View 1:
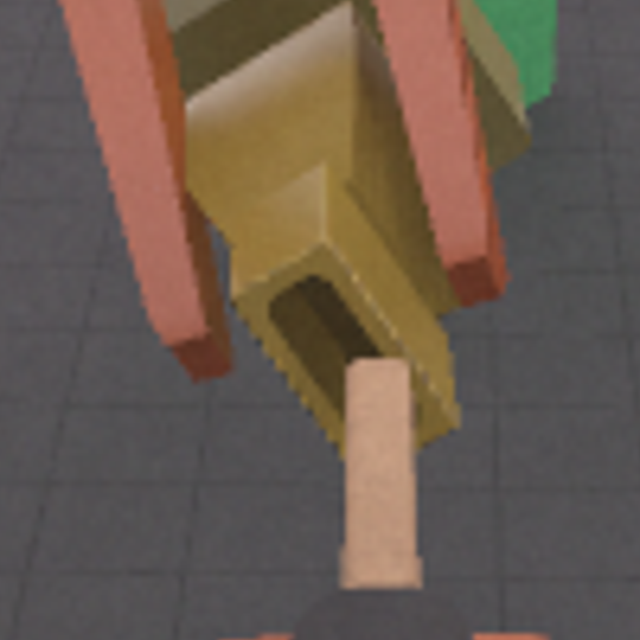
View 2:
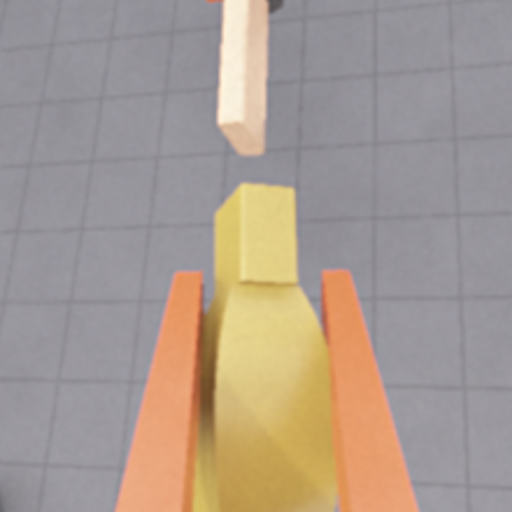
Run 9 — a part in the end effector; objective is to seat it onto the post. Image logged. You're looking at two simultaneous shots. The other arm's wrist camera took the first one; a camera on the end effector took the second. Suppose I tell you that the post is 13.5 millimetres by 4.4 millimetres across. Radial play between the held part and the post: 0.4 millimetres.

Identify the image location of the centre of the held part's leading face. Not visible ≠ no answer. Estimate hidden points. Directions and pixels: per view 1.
(345, 363)
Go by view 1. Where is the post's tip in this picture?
(378, 445)
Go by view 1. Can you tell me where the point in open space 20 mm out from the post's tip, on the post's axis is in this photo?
(376, 301)
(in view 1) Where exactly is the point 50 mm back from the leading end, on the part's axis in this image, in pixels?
(335, 120)
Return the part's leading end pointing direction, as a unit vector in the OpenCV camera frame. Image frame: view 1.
[0.02, 0.35, -0.94]
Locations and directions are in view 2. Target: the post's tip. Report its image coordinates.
(241, 138)
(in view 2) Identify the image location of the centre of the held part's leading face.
(253, 201)
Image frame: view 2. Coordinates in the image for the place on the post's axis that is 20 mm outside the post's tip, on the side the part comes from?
(236, 256)
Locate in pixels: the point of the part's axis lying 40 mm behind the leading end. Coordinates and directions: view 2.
(256, 471)
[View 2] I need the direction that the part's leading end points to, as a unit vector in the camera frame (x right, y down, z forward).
[0.00, -0.92, 0.40]
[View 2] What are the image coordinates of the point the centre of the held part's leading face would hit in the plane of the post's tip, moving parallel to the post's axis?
(255, 137)
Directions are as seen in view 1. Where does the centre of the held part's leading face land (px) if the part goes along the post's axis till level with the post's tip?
(344, 446)
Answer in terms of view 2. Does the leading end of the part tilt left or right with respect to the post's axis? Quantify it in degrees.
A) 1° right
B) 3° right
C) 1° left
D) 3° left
D
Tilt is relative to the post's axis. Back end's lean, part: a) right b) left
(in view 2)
a
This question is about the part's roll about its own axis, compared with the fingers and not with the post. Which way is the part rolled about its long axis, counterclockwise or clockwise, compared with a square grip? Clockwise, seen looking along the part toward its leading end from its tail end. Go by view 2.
Clockwise
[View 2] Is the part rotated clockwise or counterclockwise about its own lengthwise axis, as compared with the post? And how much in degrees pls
Clockwise, 32°
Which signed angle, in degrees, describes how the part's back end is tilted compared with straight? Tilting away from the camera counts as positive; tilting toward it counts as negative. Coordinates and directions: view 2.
+4°
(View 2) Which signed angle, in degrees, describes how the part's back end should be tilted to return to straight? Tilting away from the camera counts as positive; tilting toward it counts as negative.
-4°
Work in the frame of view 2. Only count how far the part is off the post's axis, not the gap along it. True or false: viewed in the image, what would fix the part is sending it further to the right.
False
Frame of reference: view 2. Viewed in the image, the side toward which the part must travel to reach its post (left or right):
Left
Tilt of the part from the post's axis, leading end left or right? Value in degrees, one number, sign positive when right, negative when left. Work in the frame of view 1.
1
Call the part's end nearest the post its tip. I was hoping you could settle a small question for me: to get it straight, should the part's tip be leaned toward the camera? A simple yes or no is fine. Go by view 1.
No
